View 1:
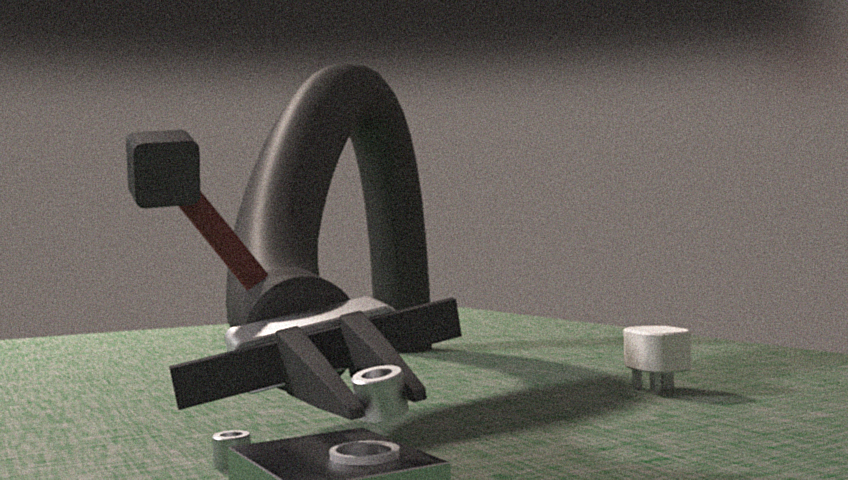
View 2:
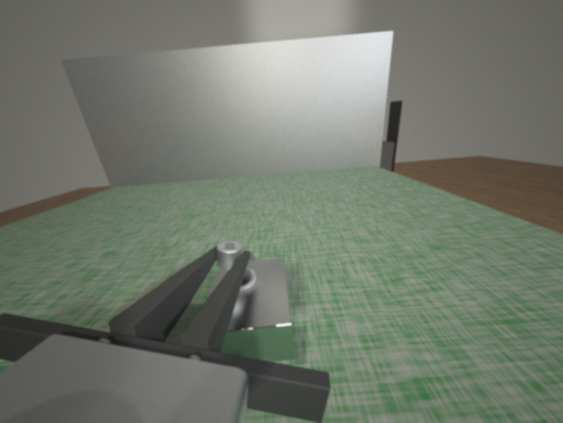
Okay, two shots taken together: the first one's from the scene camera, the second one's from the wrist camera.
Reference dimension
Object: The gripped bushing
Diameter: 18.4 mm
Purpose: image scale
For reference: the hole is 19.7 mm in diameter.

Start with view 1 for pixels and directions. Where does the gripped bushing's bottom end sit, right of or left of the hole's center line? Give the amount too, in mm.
Right, 7 mm

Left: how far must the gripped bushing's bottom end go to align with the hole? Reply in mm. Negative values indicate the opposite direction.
7
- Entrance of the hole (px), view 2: [239, 277]
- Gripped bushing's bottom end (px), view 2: [229, 262]
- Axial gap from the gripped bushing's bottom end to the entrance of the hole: 12 mm
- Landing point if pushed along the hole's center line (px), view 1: [384, 447]
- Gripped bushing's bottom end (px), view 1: [383, 412]

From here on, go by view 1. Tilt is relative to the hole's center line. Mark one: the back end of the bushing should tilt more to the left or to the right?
right

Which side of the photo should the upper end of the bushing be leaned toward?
The right.
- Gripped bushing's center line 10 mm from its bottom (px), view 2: [229, 251]
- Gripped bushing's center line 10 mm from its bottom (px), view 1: [379, 386]

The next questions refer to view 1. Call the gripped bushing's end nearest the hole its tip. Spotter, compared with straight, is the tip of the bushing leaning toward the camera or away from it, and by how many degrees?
Away from the camera, 8°

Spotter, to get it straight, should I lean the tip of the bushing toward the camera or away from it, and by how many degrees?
Toward the camera, 8°
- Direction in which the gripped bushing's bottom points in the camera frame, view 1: [0.16, 0.98, 0.15]
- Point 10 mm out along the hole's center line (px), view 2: [237, 266]
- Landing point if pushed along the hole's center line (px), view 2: [231, 276]

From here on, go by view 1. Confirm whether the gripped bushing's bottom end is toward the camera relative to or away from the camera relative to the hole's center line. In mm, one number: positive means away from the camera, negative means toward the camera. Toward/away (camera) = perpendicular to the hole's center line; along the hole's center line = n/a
1
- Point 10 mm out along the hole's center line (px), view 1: [363, 420]
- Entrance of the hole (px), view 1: [364, 448]

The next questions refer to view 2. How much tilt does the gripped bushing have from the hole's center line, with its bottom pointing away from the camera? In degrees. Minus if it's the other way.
0
